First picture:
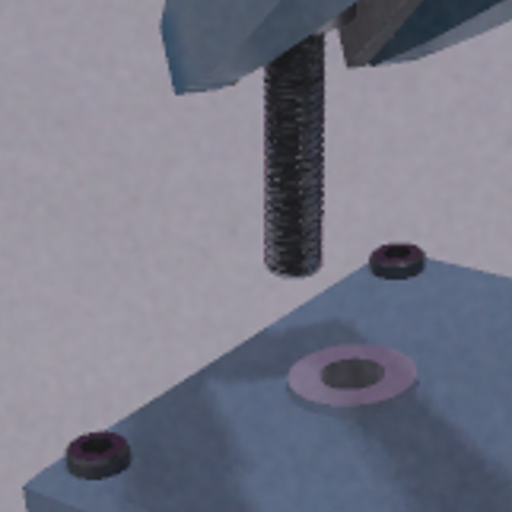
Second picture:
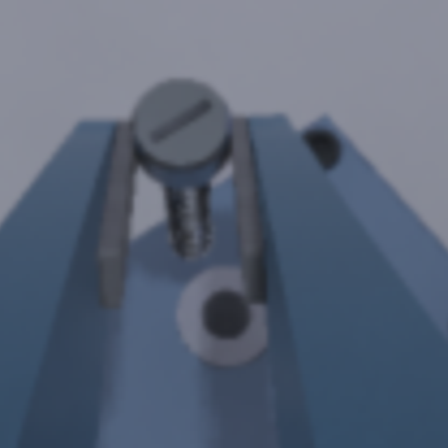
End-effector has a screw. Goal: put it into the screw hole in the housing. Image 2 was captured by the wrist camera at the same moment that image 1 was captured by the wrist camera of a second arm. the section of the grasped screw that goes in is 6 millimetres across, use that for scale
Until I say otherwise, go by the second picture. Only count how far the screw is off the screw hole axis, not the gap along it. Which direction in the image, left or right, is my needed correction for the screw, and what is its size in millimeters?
Right, 3 mm
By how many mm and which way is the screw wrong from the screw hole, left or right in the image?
3 mm left
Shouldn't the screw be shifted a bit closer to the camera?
Yes
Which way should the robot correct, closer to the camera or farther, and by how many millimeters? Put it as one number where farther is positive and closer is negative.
-6 mm
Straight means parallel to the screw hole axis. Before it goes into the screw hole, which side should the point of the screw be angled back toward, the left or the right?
It should be angled back toward the right.
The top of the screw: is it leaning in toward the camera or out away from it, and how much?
In toward the camera, 4.7 degrees
